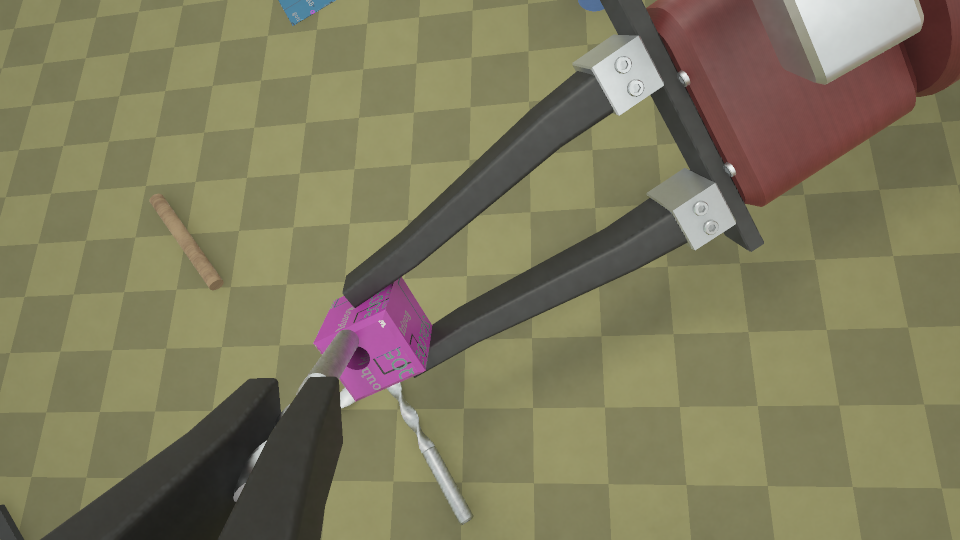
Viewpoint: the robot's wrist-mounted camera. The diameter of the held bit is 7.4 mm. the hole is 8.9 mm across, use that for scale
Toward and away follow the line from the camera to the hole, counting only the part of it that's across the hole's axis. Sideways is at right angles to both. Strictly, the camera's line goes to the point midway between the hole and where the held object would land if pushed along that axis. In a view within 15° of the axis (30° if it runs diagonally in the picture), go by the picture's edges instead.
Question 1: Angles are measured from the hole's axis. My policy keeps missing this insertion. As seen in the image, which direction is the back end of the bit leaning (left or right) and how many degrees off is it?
Left, 4.1 degrees
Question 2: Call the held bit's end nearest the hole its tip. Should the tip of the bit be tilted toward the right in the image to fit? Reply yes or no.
no
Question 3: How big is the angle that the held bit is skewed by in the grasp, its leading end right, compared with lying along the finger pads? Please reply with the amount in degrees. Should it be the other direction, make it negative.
0.0
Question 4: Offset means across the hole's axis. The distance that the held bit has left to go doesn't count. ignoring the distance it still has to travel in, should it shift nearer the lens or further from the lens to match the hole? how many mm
further from the lens, 5.9 mm
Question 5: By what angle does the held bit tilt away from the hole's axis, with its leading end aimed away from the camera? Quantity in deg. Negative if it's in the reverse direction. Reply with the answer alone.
12.4
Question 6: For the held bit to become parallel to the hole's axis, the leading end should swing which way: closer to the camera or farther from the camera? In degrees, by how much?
Closer, 12.4°
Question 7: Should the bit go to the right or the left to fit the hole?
It should go to the right.
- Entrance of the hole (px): (355, 358)
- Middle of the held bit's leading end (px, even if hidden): (347, 340)
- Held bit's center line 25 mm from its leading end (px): (328, 369)
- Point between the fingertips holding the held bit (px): (295, 412)
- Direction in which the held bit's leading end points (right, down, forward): [-0.02, -0.19, 0.98]
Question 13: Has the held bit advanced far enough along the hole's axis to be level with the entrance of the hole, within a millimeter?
Yes
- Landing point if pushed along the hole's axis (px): (348, 338)
